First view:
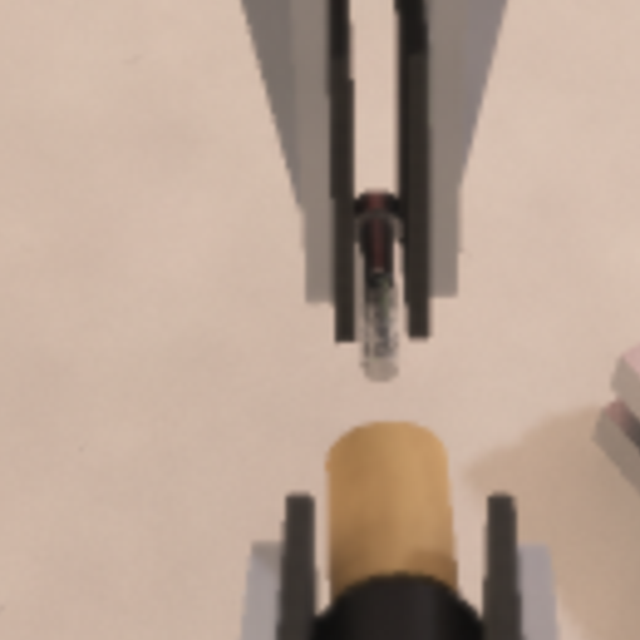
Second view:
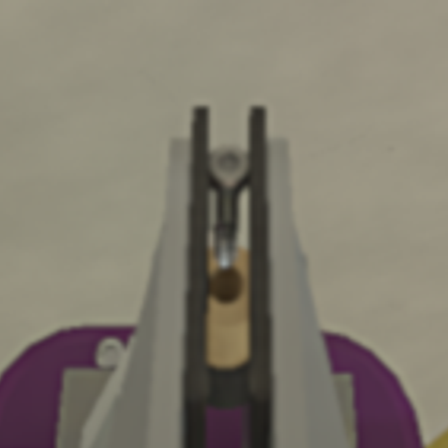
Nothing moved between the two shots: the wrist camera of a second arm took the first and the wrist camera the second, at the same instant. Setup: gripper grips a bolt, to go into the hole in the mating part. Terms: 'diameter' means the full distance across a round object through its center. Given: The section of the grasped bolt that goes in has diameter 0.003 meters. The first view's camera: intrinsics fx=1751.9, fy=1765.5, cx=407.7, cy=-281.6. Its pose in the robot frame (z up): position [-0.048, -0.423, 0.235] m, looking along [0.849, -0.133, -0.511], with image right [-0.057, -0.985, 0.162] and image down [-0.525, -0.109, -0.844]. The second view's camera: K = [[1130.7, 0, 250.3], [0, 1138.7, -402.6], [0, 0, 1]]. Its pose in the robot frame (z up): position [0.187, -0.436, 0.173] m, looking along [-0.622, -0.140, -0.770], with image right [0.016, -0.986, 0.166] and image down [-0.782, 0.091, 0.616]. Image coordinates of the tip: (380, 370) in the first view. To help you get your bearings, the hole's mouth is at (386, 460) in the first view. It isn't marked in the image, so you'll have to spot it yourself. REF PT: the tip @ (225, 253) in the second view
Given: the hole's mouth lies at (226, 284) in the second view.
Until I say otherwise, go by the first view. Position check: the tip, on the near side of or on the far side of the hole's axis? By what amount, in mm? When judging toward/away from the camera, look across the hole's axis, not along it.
0.0 mm
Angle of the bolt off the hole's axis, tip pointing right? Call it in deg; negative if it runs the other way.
-1
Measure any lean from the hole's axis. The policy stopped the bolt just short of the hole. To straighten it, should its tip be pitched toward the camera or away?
Its tip should be pitched away from the camera.
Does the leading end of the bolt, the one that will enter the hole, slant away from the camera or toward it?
toward
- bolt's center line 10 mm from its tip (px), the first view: (378, 279)
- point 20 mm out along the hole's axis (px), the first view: (375, 258)
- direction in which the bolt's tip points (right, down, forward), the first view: [0.04, 0.45, -0.89]
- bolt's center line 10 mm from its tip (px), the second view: (227, 207)
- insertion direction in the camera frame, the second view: [-0.01, 0.79, 0.61]
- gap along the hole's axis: 8.3 mm
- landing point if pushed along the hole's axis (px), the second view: (225, 284)
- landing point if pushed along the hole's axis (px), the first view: (386, 460)
